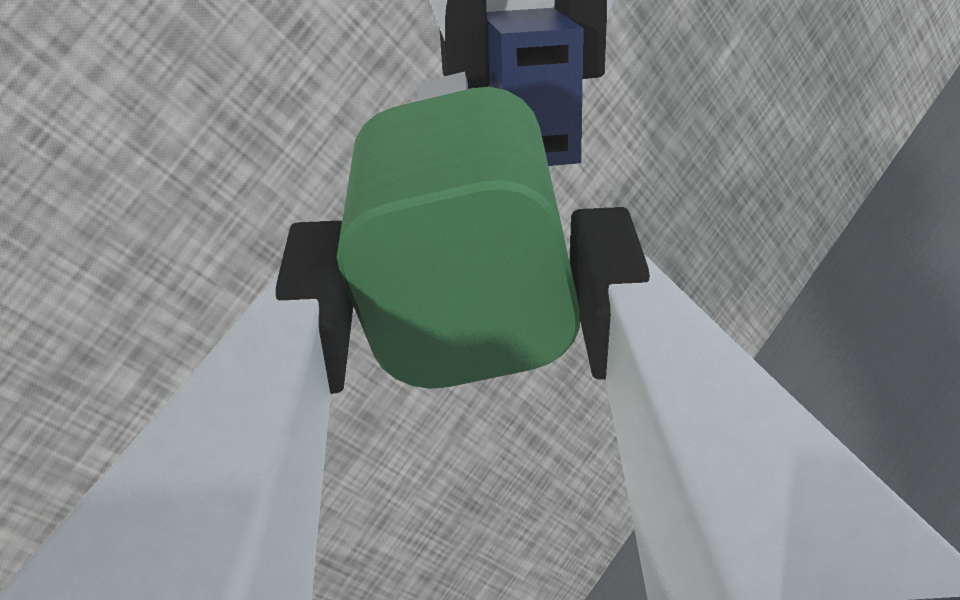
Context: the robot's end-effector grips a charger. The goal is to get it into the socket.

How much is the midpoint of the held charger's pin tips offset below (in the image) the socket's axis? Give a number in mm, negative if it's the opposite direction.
1.8
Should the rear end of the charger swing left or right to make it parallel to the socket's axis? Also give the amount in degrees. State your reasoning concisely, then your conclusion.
Leading end at (454, 124)
30 mm back along its center line: (460, 244)
If it were straight, that would be at (492, 200)
The difference has a component of 31.0 px left
At about 9.17 px/mm, that's 31.0 / 9.17 = 3.4 mm
Its rear end leans asin(3.4 / 30) = 7° that way, so its leading end points right
So: Right, 7°
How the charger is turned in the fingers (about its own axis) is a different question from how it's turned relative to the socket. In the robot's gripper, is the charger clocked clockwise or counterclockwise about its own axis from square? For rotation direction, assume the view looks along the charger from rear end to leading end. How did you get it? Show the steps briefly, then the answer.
Across its leading end, its midline runs from (432, 129) to (477, 118)
Square in the fingers, that would run from (431, 125) to (477, 122)
So it's rolled about 12° counterclockwise
So: Counterclockwise
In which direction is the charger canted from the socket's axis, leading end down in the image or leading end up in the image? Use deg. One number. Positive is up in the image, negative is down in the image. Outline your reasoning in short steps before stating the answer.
Leading end at (454, 124)
30 mm back along its center line: (460, 244)
If it were straight, that would be at (492, 200)
The difference has a component of 43.8 px down in the image
At about 8.61 px/mm, that's 43.8 / 8.61 = 5.1 mm
Its rear end leans asin(5.1 / 30) = 10° that way, so its leading end points up in the image
So: 10
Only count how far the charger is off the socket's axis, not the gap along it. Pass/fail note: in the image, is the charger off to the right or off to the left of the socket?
Off to the left
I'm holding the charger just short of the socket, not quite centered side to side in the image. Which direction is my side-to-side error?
Leftward.
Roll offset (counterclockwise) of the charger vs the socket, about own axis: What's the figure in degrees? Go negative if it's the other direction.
12
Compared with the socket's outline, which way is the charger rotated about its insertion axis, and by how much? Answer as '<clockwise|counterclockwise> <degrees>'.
counterclockwise 12
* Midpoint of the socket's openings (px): (542, 101)
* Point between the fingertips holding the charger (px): (461, 246)
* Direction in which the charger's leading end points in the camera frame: [-0.05, -0.59, 0.80]
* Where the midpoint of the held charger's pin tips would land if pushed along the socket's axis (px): (451, 117)
